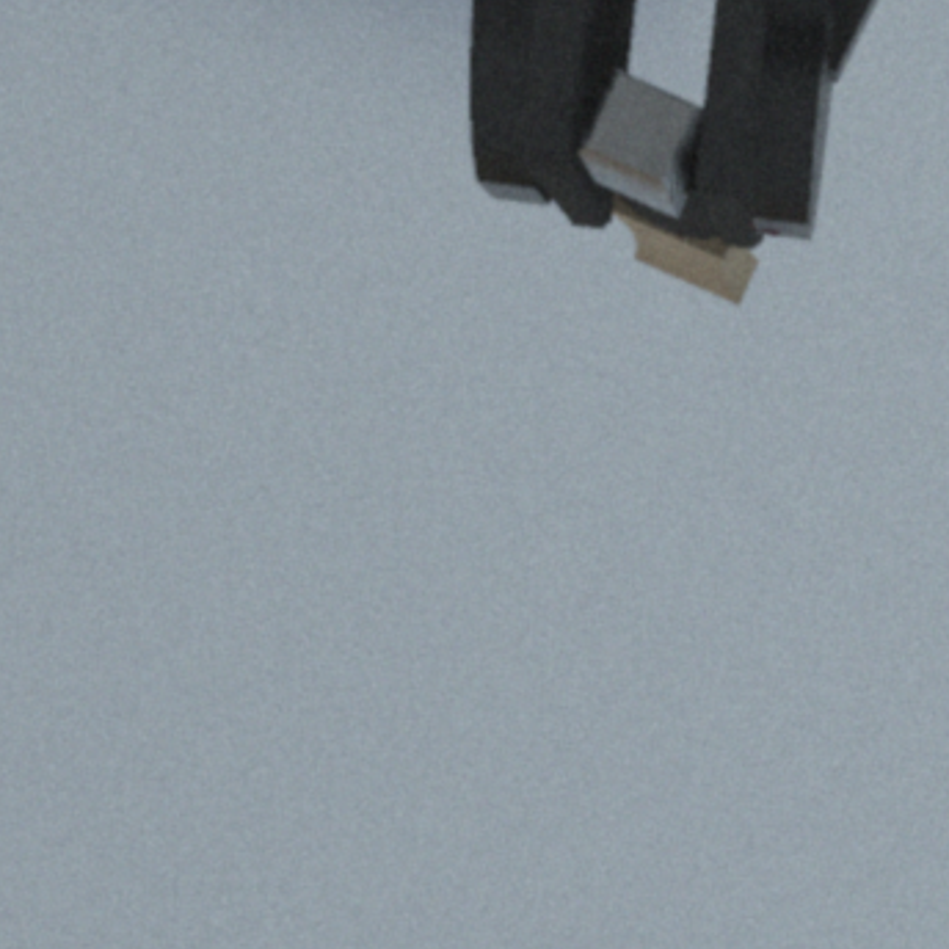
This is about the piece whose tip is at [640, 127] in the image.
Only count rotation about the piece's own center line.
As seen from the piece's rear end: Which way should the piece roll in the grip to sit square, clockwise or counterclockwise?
Clockwise
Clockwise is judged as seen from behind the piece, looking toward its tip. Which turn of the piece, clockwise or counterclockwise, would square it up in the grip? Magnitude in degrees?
17° clockwise
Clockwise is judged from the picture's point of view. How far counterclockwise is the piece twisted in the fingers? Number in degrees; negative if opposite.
-17
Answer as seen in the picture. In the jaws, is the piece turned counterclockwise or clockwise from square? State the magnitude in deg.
17° clockwise
